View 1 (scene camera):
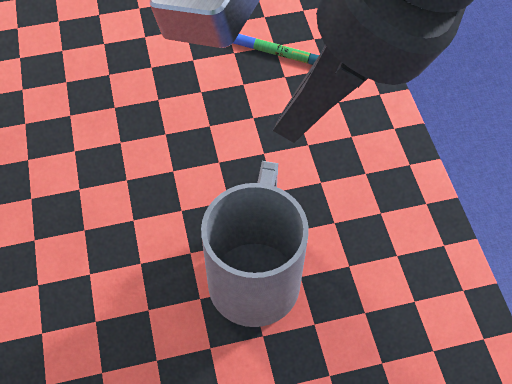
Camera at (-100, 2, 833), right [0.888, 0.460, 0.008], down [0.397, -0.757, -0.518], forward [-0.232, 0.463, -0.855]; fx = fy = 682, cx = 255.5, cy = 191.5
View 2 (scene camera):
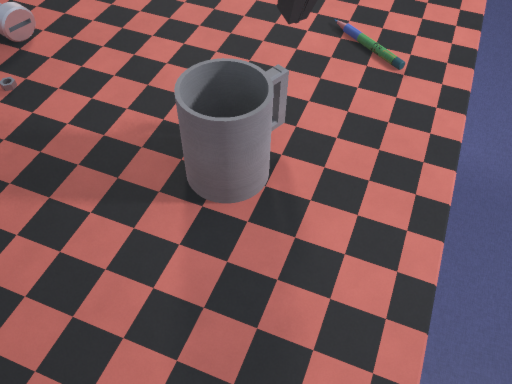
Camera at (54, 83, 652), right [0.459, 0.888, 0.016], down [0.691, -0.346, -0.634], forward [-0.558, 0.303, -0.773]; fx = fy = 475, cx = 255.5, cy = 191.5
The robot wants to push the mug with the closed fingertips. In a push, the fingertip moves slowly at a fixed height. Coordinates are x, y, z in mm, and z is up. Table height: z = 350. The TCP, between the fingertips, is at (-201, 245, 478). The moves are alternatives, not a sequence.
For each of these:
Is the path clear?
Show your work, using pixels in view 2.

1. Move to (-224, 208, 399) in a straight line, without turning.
Path of the gripper's tip: (291, 14) to (231, 99)
Height above the table: 128 mm to 49 mm
After 43 mm, a finger hits the mug at (259, 67).
Answer: No

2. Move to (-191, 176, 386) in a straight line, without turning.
Path of the gripper's tip: (291, 14) to (211, 149)
Height above the table: 128 mm to 36 mm
After 46 mm, a finger hits the mug at (265, 79).
Answer: No
